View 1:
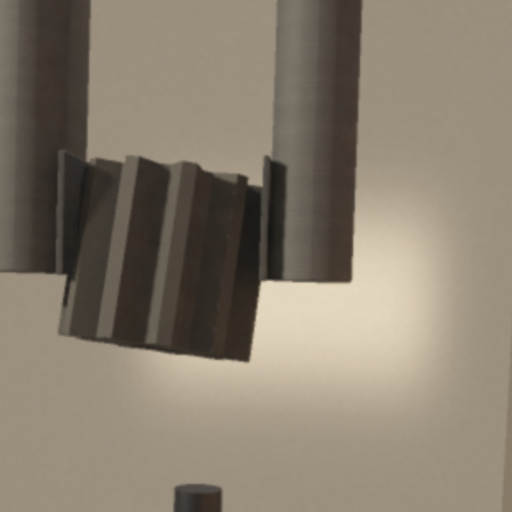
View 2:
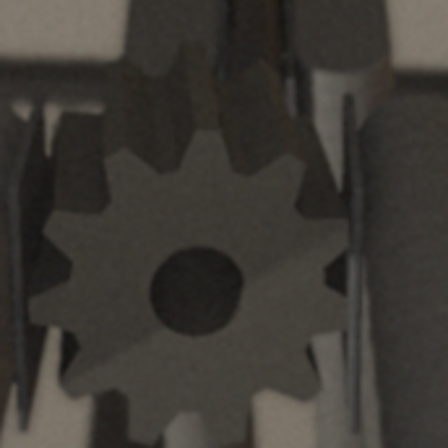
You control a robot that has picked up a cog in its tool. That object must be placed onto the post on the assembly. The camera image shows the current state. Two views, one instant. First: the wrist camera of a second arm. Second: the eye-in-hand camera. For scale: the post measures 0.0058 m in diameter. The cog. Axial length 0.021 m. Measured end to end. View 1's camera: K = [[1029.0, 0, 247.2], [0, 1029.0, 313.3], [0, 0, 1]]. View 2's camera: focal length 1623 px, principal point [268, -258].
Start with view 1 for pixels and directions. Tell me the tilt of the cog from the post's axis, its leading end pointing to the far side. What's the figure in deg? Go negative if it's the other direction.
-6
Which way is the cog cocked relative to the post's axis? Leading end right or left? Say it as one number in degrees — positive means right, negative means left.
-7
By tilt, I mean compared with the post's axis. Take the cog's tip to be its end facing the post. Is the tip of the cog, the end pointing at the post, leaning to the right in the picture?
No
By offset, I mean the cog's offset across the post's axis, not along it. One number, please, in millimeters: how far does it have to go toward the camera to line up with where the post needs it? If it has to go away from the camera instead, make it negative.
+1.1 mm
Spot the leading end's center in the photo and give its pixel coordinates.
[155, 348]
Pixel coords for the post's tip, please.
[198, 488]
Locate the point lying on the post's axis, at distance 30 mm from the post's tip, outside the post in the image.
[206, 240]
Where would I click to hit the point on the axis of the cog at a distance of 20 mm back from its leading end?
[178, 187]
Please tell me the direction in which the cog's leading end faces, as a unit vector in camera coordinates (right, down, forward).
[-0.14, 0.99, -0.09]
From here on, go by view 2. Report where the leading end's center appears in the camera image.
[183, 177]
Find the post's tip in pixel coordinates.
[255, 91]
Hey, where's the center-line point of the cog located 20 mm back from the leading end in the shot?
[196, 287]
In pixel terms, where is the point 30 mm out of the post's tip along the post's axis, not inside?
[251, 270]
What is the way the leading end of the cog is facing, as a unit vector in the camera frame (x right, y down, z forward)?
[-0.10, -0.12, 0.99]
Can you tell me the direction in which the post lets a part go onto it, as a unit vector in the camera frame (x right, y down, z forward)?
[0.00, -0.24, 0.97]
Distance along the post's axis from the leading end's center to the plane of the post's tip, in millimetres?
16.8 mm
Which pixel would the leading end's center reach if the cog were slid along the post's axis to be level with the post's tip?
[192, 87]
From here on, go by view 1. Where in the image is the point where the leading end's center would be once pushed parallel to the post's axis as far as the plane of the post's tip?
[150, 485]
